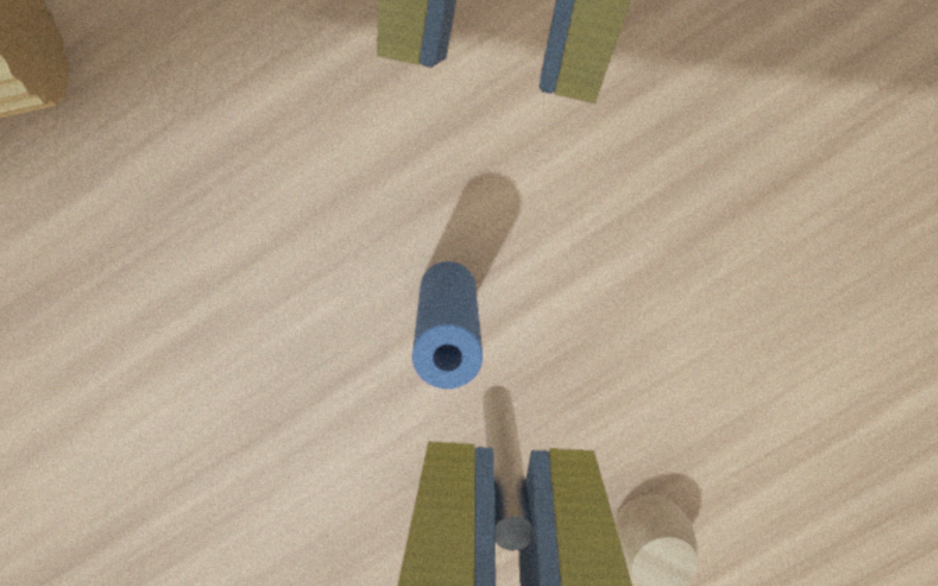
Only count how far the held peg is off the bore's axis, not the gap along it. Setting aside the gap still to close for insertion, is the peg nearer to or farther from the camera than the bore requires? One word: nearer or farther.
nearer

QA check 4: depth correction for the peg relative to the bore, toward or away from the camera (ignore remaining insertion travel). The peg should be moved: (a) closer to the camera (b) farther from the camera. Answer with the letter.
b

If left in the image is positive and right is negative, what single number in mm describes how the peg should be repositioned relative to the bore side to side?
+7.7 mm

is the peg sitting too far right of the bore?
yes

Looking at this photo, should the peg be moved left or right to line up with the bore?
It should be moved left.
